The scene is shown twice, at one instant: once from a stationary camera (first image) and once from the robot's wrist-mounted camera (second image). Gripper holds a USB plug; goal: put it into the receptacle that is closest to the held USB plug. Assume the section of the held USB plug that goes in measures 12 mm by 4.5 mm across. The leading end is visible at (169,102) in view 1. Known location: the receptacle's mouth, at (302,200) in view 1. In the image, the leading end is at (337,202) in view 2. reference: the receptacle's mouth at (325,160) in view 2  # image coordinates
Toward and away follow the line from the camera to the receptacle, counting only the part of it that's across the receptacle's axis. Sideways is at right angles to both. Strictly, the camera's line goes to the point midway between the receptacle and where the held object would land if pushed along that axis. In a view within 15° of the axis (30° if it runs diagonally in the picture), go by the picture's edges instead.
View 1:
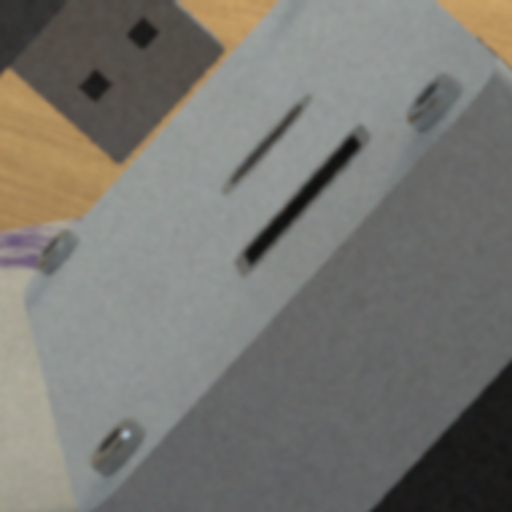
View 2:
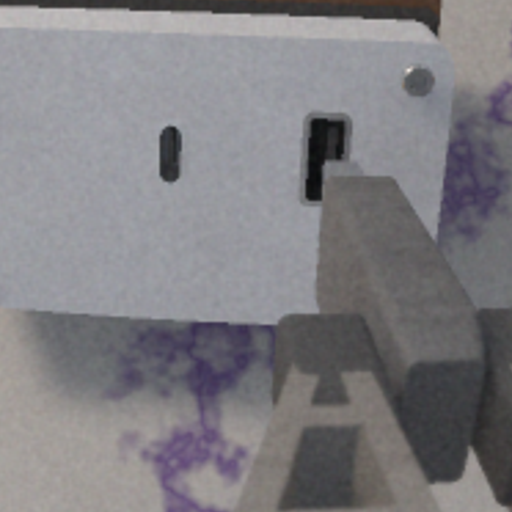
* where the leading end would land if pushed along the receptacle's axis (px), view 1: (293,213)
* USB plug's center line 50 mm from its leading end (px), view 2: (432,414)
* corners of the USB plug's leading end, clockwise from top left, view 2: (324,159), (357,159), (350,242), (317,243)
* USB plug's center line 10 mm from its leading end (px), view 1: (72,15)
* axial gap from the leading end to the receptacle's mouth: 13.0 mm
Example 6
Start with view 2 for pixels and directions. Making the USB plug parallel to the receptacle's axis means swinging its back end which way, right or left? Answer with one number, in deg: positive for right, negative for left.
-5
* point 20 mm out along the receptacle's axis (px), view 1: (110,27)
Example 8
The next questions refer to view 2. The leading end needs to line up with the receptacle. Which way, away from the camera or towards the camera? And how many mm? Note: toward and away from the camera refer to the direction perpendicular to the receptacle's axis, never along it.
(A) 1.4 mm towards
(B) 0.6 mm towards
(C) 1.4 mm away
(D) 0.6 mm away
A
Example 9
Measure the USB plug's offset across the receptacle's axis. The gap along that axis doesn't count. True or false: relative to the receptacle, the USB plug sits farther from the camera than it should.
True
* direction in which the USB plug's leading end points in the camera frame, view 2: [0.02, -0.23, 0.97]
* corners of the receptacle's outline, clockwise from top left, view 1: (353,133), (363,145), (250,268), (243,253)
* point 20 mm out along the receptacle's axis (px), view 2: (336,214)
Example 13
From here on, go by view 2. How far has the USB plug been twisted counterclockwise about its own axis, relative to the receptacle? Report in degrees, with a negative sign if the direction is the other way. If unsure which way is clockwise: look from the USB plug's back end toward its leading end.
0
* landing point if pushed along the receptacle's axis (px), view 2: (329,168)
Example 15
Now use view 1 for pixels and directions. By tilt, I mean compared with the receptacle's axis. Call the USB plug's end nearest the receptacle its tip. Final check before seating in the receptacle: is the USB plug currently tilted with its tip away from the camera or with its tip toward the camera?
It is tilted with its tip 5° away from the camera.
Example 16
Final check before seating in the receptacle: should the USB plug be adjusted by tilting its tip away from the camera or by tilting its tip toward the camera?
It should be adjusted by tilting its tip 5° toward the camera.
